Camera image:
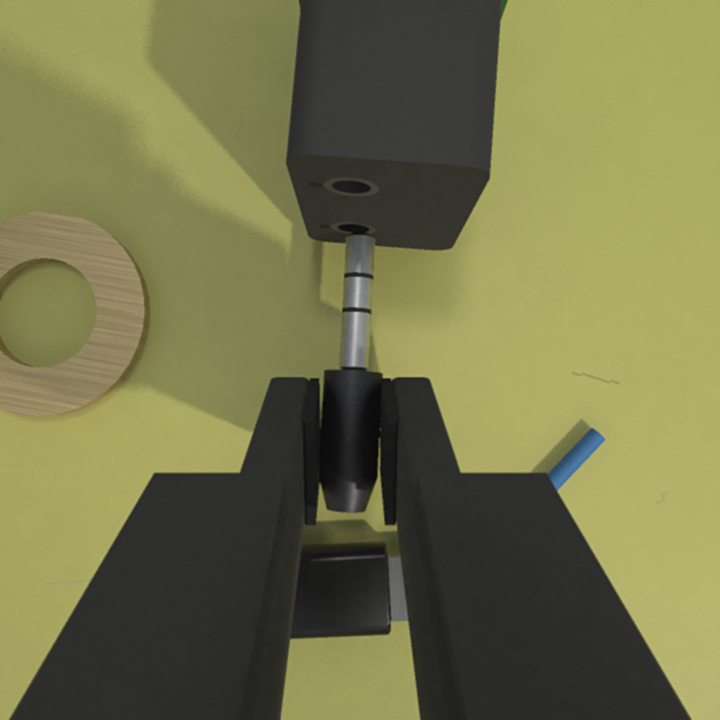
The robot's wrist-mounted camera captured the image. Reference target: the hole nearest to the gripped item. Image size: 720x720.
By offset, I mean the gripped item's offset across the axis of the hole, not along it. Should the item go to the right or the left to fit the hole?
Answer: It should go to the left.

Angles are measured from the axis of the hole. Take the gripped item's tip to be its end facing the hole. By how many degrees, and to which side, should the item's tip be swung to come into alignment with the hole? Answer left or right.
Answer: 2 degrees, right

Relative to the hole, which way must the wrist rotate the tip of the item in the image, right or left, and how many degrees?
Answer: Right, 2 degrees
